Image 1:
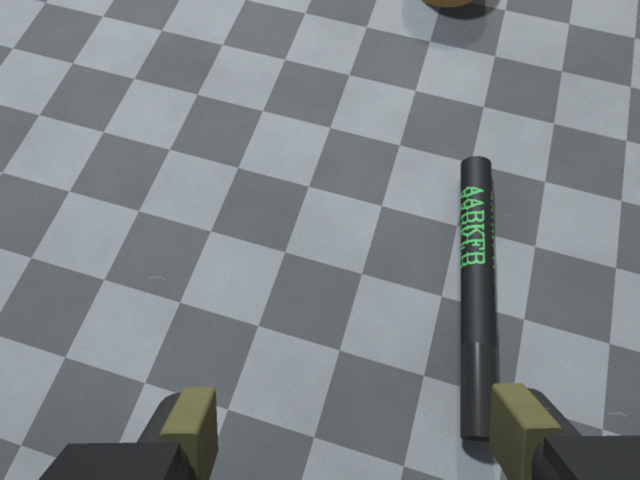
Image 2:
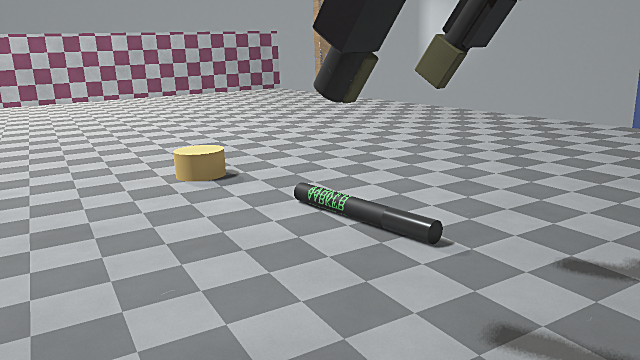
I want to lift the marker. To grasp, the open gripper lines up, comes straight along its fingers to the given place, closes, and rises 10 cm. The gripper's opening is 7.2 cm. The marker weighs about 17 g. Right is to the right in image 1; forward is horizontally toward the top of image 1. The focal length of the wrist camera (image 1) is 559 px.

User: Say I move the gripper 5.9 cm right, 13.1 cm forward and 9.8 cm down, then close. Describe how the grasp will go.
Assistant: It's held firmly, and lifts cleanly.

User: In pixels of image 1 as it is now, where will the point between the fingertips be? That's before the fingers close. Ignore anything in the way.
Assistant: (448, 184)
